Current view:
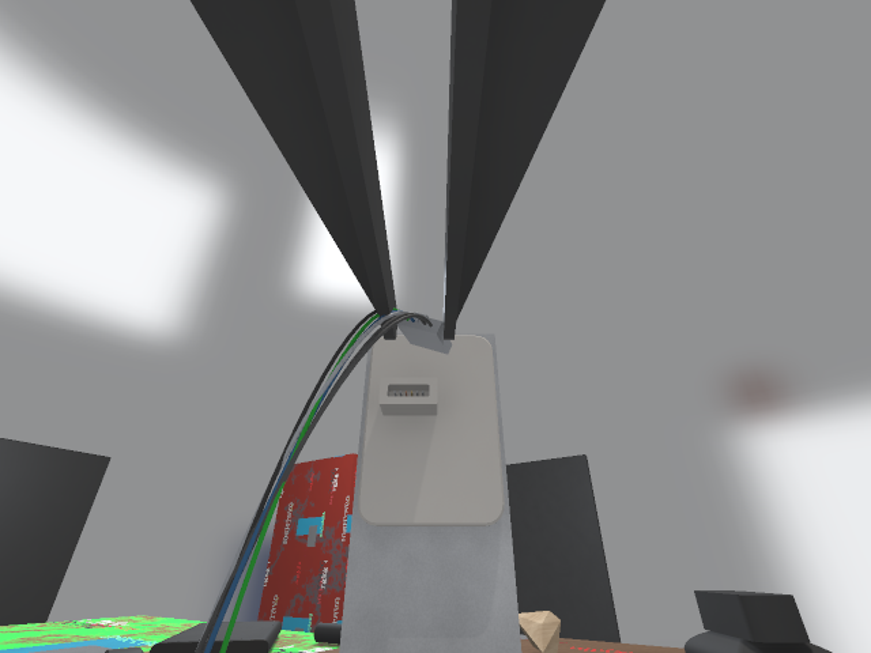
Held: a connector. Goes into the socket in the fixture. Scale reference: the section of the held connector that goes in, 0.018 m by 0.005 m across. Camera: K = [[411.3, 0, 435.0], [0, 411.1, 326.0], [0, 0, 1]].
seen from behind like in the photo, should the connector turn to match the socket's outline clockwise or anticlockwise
anticlockwise
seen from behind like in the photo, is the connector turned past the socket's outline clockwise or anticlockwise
clockwise
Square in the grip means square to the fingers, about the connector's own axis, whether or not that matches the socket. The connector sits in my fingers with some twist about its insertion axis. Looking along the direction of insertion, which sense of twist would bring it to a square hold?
Counterclockwise
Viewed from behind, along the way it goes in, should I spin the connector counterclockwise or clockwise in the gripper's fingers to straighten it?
counterclockwise
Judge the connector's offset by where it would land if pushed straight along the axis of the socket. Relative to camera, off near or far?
Far
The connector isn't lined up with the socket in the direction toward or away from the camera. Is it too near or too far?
Too far
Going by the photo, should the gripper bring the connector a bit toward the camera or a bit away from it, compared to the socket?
A bit toward the camera, 10 mm.
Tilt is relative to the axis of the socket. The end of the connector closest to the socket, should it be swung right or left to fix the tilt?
It should be swung left.
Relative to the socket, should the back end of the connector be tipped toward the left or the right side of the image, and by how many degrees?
Toward the right side, 16 degrees
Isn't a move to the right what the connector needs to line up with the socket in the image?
No
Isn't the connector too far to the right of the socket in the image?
Yes
